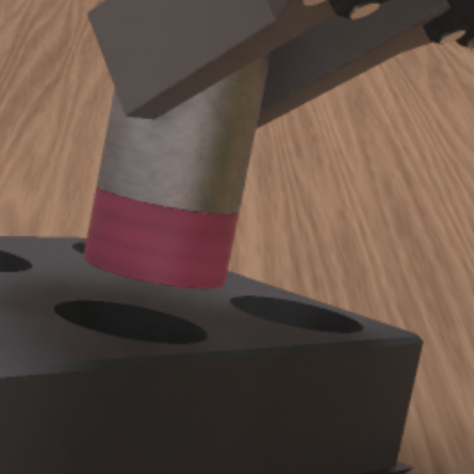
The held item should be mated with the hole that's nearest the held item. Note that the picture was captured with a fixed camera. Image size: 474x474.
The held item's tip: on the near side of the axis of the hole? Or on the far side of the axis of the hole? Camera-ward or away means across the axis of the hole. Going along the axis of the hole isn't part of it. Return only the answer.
Far side
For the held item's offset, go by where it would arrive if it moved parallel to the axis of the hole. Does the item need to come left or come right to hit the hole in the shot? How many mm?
Left, 2.4 mm
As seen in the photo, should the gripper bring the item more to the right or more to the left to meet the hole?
It should bring it more to the left.
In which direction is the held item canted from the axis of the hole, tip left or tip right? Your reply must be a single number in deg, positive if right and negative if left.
0
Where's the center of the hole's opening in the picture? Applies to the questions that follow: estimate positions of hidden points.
(131, 321)
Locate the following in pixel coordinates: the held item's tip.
(153, 271)
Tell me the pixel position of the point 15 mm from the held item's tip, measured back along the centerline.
(169, 189)
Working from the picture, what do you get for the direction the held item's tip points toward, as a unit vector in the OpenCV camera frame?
[-0.18, 0.97, 0.15]
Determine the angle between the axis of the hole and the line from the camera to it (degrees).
78°
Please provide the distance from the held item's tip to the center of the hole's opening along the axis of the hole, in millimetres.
8.9 mm
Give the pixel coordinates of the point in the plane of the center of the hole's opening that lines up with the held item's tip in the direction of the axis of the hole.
(145, 319)
